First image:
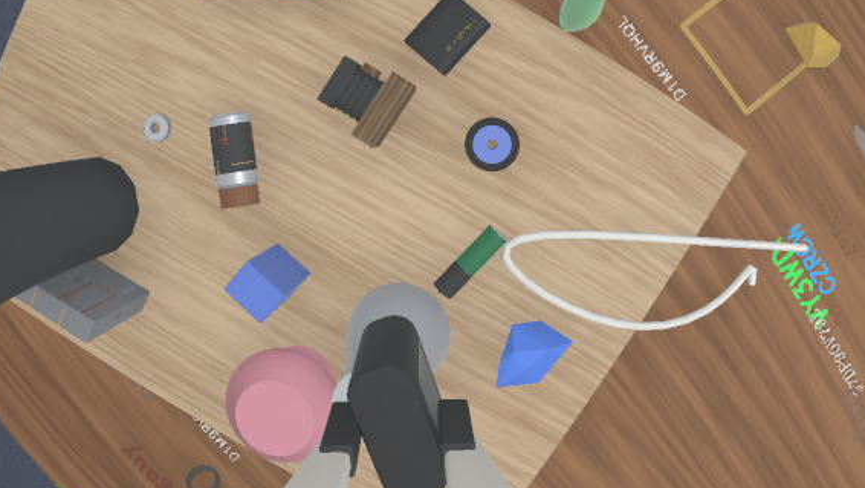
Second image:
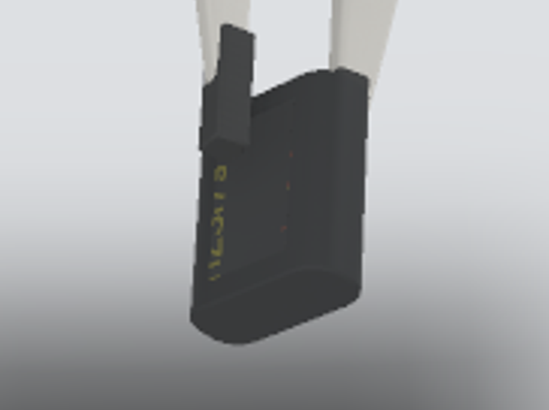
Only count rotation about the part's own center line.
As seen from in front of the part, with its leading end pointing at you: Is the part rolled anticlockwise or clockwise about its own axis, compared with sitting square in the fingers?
clockwise
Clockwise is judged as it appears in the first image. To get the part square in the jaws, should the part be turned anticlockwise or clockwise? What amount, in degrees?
clockwise, 18°
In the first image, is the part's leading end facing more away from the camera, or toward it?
away
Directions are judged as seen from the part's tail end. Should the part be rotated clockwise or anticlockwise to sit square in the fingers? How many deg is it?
clockwise, 18°
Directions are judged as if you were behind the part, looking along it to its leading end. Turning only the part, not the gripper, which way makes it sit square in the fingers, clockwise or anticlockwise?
clockwise
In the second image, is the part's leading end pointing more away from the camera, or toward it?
toward
